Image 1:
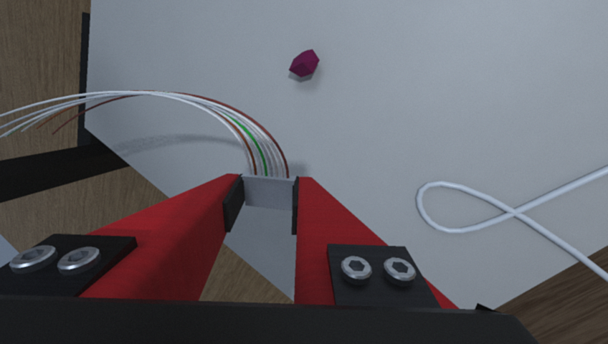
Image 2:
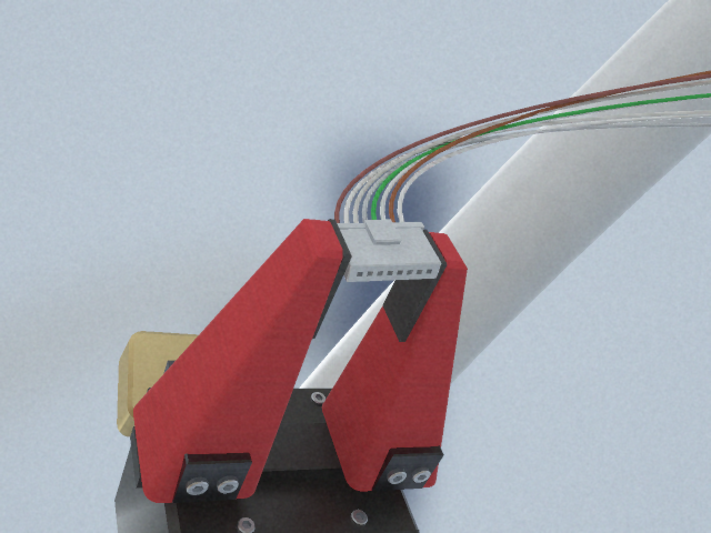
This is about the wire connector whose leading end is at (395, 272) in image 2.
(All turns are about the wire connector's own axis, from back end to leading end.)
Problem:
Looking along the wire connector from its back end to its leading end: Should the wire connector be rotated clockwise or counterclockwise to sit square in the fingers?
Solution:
Counterclockwise
